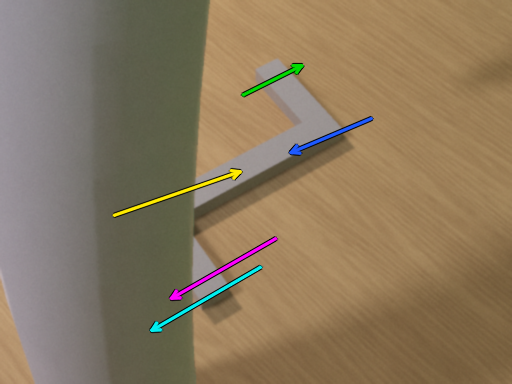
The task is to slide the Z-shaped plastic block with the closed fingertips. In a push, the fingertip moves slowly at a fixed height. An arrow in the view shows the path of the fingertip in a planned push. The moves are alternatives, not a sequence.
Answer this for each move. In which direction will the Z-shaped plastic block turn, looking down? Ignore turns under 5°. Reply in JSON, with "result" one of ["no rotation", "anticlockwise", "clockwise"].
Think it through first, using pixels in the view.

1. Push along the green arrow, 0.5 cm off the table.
Center of mass: (243, 172)
Path: (243, 94) to (301, 65)
Looking along the push, its line passes 6.2 cm left of the center of mass.
Pushing on the left turns it clockwise.
Answer: {"result": "clockwise"}

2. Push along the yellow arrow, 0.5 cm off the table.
Center of mass: (243, 172)
Path: (114, 215) to (239, 171)
Looking along the push, its line passes 0.3 cm left of the center of mass.
The fingertip meets that side 80° from head-on, so it slides along it, and the force ends up right of the center of mass.
That turns it counterclockwise.
Answer: {"result": "anticlockwise"}
